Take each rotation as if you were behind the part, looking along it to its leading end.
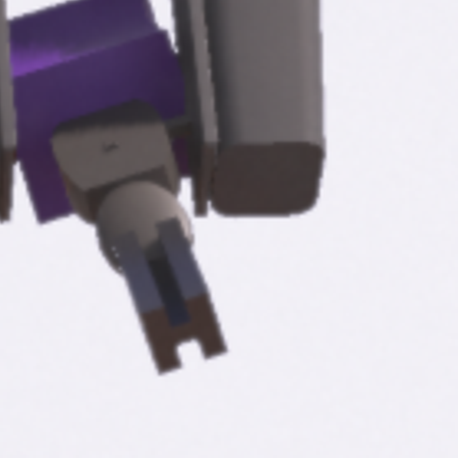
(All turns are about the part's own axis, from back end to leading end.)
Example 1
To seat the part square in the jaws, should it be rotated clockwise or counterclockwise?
Counterclockwise

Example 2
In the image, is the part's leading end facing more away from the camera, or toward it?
Toward

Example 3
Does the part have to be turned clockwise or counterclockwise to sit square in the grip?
Counterclockwise
